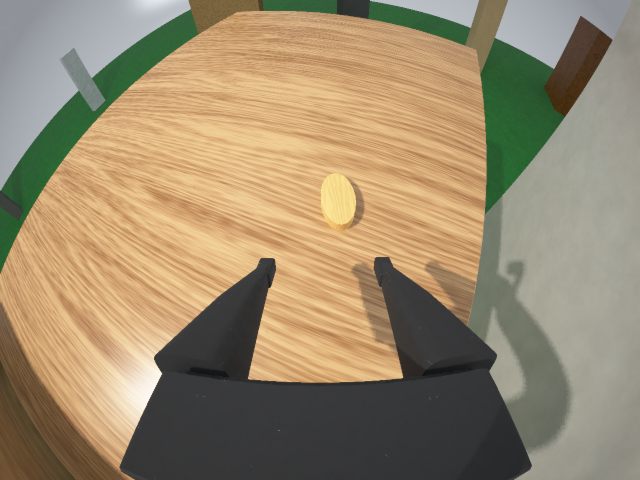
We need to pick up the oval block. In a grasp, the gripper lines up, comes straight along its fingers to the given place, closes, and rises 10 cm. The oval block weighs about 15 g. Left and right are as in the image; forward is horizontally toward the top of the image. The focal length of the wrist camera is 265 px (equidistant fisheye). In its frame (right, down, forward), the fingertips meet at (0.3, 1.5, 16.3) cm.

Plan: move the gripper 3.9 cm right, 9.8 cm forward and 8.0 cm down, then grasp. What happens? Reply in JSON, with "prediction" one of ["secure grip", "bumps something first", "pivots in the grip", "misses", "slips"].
{"prediction": "bumps something first"}
